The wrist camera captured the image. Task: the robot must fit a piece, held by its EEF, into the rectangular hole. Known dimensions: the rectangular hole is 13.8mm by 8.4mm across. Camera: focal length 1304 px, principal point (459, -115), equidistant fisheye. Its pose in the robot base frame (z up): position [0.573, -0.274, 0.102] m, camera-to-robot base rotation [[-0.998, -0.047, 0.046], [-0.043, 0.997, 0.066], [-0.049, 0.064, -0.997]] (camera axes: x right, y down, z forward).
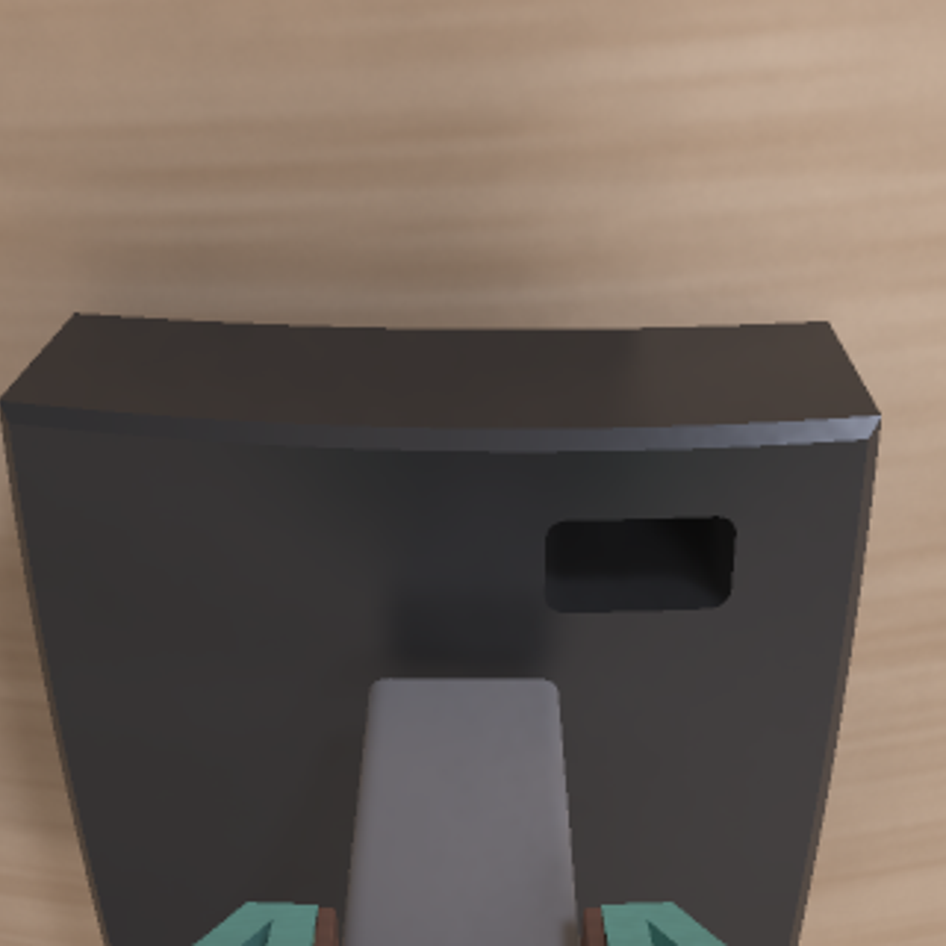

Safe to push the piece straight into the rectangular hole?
No. Tilt the piece's back end 2.1° to the left and 2.5° nearer to the camera, pivoting on its tip. Shift the piece 13 mm to the right and 10 mm nearer to the camera. Then slide it straight in.
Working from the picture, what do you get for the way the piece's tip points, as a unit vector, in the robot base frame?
[0.04, -0.04, -1.00]
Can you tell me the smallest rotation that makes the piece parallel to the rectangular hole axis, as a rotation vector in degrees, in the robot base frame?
[2, 2, 0]
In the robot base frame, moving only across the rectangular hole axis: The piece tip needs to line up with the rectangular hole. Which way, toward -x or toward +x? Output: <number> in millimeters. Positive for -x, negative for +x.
12
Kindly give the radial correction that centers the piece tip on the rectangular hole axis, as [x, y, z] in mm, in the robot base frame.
[-12.0, -11.1, 0.0]
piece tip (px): (463, 719)
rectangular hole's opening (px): (639, 566)
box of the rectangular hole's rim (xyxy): [543, 515, 737, 613]
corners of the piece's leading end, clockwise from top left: (368, 677), (558, 678), (554, 755), (372, 754)
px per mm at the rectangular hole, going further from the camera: 11.0
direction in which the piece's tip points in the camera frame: [0.01, -0.11, 0.99]
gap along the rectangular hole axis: 5 mm
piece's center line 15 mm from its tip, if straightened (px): (452, 860)
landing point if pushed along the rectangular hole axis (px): (467, 675)
